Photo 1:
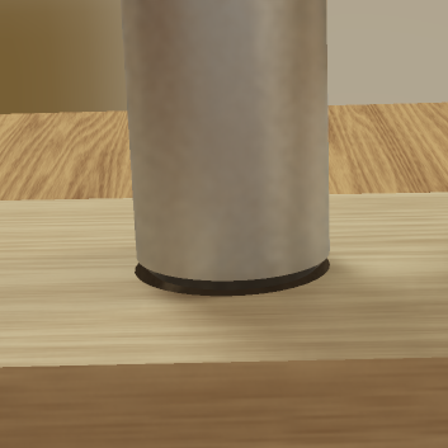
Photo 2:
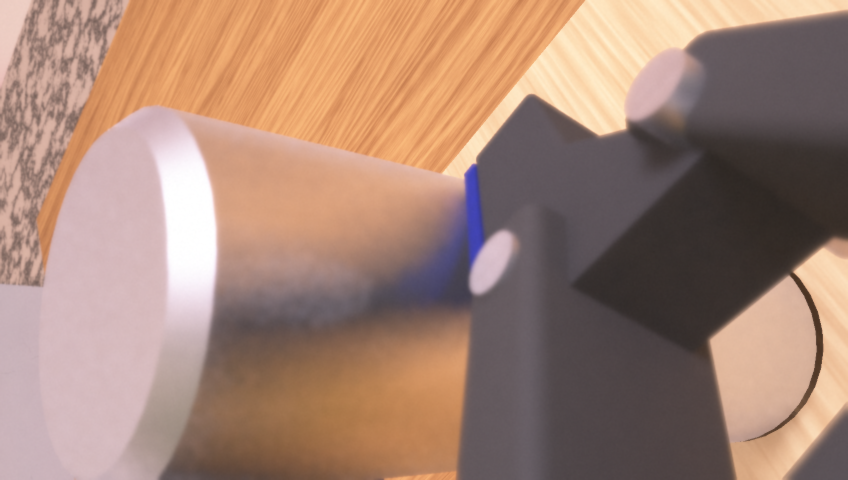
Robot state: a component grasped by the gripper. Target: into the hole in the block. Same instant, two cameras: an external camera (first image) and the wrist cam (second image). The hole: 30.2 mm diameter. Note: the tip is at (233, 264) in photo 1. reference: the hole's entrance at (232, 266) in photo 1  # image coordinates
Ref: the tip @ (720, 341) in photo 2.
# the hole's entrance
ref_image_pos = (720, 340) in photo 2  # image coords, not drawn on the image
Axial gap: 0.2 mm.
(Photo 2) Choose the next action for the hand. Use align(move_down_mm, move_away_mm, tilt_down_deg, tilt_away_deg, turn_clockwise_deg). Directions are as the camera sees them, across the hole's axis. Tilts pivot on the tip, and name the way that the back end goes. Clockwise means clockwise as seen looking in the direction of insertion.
align(-0.2, 0.1, 0, 0, 0)
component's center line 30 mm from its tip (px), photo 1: (226, 69)
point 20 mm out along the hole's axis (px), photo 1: (227, 138)
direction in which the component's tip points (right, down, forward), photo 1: [0.01, 0.93, 0.36]
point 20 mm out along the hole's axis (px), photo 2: (647, 335)
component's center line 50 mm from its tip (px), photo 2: (496, 325)
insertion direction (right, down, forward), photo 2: [0.75, 0.12, 0.65]
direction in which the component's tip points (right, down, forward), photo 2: [0.74, 0.12, 0.66]
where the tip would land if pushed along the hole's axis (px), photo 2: (721, 341)
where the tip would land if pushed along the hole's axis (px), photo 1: (234, 266)
